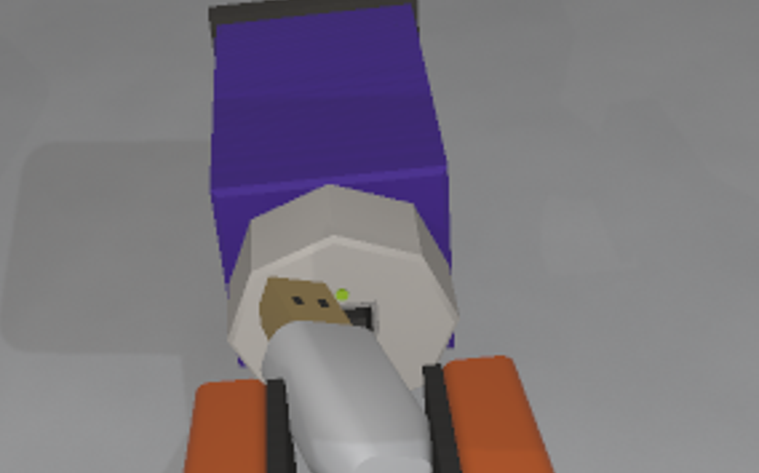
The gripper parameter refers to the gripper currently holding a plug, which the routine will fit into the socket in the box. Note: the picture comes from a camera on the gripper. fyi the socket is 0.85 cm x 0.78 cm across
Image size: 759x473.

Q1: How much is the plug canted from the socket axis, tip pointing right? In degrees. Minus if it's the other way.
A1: -16
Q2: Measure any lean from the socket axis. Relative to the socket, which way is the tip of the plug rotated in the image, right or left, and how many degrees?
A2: Left, 16 degrees
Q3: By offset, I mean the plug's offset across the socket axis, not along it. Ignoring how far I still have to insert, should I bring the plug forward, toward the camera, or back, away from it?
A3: I should bring it back.
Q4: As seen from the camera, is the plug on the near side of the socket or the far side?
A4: near
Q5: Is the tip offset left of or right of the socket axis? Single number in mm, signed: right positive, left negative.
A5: -7.7
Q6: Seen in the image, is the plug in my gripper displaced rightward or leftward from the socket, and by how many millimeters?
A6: Leftward, 7.7 mm
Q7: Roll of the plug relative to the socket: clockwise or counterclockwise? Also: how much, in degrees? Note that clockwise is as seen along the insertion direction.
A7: Clockwise, 24°
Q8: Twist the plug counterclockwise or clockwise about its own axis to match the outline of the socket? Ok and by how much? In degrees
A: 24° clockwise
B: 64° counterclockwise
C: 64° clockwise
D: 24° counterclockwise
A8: D
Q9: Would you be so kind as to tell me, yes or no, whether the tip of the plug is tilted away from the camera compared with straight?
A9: Yes
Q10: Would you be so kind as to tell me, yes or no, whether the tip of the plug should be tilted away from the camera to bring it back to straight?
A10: No
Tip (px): (288, 302)
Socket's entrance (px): (345, 328)
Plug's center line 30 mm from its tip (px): (370, 445)
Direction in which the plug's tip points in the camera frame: [-0.28, -0.51, 0.81]
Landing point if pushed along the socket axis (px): (284, 207)
